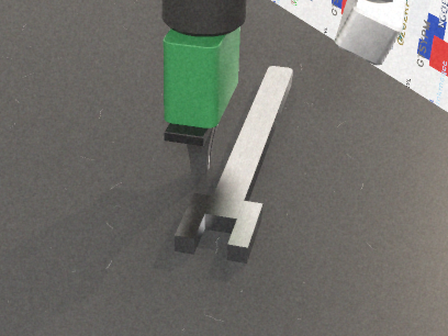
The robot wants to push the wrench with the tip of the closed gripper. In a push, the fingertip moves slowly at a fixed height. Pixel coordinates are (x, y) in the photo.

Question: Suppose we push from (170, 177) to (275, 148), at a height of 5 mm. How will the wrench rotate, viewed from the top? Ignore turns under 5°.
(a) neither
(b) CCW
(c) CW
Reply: a
